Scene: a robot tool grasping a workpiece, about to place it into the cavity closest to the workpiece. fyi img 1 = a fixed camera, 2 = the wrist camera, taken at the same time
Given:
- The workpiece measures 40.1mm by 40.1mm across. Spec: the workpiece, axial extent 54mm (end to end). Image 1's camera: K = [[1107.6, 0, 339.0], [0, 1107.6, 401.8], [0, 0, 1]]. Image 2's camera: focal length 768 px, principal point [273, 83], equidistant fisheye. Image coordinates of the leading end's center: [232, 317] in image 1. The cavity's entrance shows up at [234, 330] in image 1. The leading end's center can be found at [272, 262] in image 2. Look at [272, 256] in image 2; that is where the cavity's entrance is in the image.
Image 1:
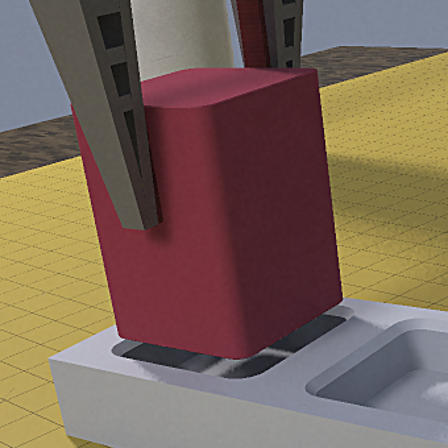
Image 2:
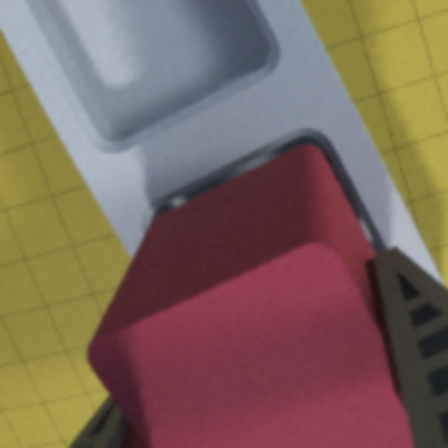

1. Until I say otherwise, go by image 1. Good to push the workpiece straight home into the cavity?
Yes. It's lined up and straight, so guide it straight in.
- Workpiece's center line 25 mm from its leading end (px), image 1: [215, 214]
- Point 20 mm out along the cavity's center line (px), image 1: [221, 249]
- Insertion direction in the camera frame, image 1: [0.11, 0.90, 0.43]
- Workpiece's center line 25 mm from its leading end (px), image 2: [269, 316]
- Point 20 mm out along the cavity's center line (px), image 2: [270, 296]
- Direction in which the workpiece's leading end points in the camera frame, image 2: [0.02, -0.17, 0.99]
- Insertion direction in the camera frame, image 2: [0.02, -0.17, 0.99]
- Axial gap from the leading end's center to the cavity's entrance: 3.3 mm
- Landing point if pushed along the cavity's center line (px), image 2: [272, 256]
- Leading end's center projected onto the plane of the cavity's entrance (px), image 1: [234, 330]
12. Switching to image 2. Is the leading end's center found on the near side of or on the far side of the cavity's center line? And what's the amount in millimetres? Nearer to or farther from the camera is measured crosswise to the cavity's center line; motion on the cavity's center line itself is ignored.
0.0 mm
